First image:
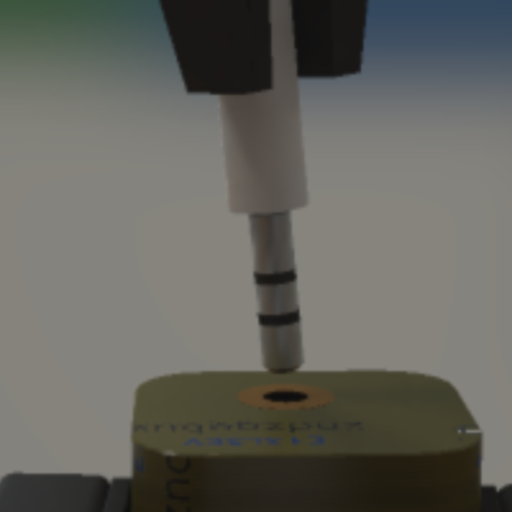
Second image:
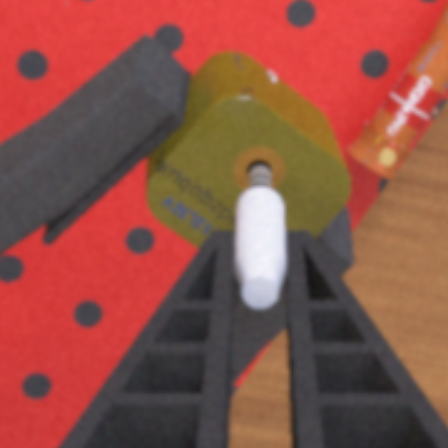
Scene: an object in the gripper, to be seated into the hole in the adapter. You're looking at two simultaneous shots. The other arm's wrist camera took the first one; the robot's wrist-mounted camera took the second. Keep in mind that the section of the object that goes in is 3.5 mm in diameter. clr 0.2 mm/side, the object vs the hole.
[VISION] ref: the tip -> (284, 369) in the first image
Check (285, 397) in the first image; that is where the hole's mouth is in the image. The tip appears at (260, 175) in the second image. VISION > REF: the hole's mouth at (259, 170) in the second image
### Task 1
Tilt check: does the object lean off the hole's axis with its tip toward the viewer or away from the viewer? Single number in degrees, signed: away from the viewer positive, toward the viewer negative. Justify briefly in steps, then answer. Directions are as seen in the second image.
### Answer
Tip at (260, 175)
30 mm back along its center line: (260, 254)
If it were straight, that would be at (278, 266)
The difference has a component of 14.9 px toward the viewer
At about 6.7 px/mm, that's 14.9 / 6.7 = 2.2 mm
Its back end leans asin(2.2 / 30) = 4° that way, so its tip points away from the viewer
Answer: 4

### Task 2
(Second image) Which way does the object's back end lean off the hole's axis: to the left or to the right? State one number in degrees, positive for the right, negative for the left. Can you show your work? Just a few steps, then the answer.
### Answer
Tip at (260, 175)
30 mm back along its center line: (260, 254)
If it were straight, that would be at (278, 266)
The difference has a component of 15.7 px to the left
At about 7.58 px/mm, that's 15.7 / 7.58 = 2.1 mm
Its back end leans asin(2.1 / 30) = 4° that way, so its tip points to the right
Answer: -4

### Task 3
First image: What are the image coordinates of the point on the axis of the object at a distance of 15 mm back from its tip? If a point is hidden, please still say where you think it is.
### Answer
(267, 194)

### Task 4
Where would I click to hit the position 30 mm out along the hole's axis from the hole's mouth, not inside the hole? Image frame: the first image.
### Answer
(289, 40)

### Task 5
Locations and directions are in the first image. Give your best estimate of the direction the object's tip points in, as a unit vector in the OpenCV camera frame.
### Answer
[0.09, 0.98, 0.17]

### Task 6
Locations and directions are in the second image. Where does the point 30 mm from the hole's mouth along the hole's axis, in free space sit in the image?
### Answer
(277, 259)

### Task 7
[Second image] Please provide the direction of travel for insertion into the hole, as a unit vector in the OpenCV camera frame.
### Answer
[-0.08, -0.34, 0.94]

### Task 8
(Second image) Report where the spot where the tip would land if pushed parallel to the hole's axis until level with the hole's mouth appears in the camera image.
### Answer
(259, 169)

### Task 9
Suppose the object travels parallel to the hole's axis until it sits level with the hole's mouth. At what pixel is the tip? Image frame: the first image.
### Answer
(283, 396)
